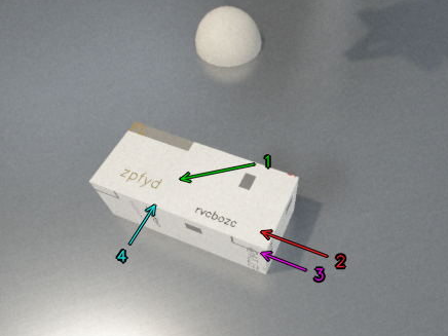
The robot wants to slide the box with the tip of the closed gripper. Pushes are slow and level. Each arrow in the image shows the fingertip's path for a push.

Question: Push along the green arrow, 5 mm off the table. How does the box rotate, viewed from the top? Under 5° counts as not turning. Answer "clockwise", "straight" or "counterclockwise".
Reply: counterclockwise
